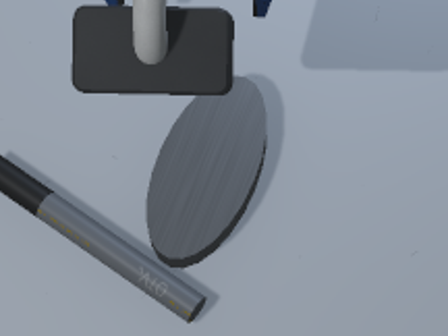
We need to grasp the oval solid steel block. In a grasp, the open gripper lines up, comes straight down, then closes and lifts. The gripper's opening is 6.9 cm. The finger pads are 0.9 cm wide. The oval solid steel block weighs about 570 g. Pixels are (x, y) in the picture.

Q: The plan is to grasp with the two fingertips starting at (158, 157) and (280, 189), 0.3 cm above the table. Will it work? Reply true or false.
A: true
